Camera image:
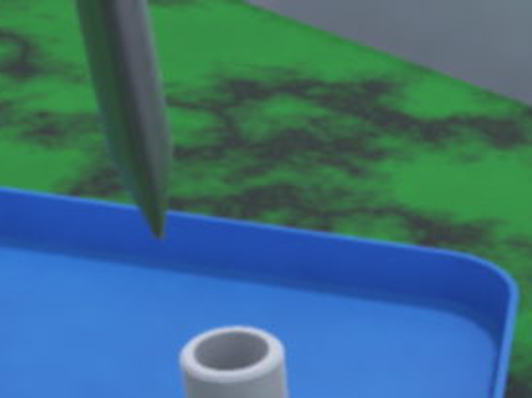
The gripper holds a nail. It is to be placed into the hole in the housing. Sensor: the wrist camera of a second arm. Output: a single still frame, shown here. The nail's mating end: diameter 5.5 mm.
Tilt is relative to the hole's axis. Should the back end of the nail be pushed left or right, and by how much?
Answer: Right, 3°
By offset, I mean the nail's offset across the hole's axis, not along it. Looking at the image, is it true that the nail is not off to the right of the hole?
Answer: Yes
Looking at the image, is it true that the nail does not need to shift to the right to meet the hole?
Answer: No
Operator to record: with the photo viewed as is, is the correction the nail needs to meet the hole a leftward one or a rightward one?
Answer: Rightward
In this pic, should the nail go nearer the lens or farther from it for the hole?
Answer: Nearer
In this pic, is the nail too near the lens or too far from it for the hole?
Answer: Too far
